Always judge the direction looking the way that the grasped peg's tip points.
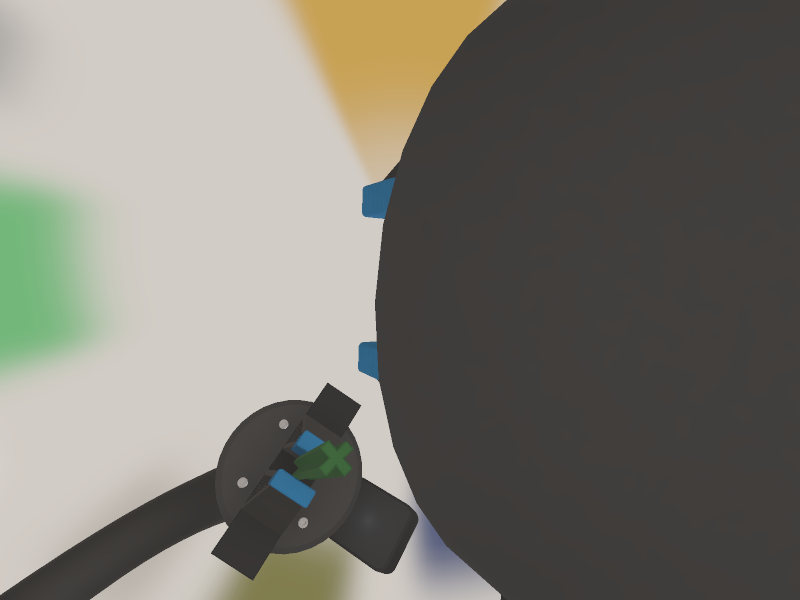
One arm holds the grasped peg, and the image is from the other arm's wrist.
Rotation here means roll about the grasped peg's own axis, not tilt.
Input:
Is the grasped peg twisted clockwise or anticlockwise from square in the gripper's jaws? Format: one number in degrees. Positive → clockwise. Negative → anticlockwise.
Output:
-14.9
